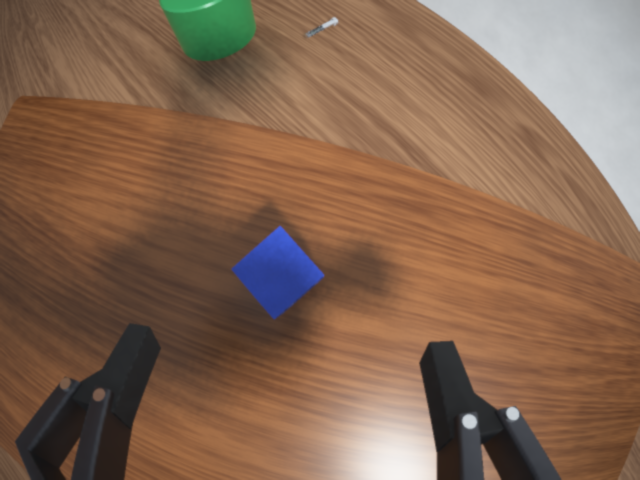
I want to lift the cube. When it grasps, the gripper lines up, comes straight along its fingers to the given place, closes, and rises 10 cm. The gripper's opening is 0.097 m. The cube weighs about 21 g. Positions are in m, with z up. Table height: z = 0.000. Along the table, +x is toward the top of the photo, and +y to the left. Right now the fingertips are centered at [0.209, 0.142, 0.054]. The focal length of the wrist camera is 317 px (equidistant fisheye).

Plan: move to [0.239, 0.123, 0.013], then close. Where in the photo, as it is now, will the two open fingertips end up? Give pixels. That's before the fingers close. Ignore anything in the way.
[234, 268] and [432, 275]

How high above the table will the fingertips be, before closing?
0.013 m

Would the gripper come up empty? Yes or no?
No
